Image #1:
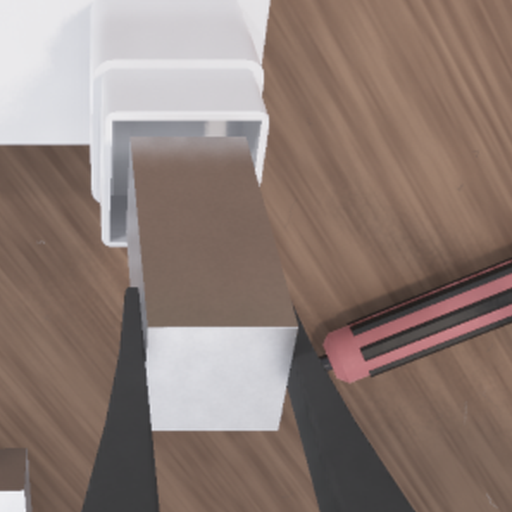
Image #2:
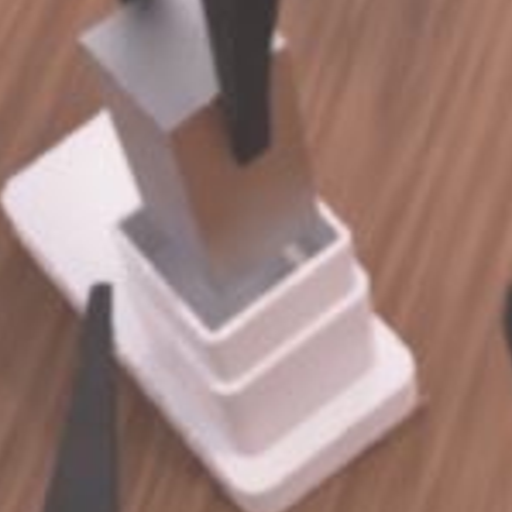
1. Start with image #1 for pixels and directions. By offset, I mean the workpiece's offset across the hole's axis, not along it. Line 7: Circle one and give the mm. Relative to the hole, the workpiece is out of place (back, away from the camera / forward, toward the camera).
Forward, toward the camera, 2 mm
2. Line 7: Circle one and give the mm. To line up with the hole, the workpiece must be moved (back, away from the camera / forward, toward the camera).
Back, away from the camera, 2 mm
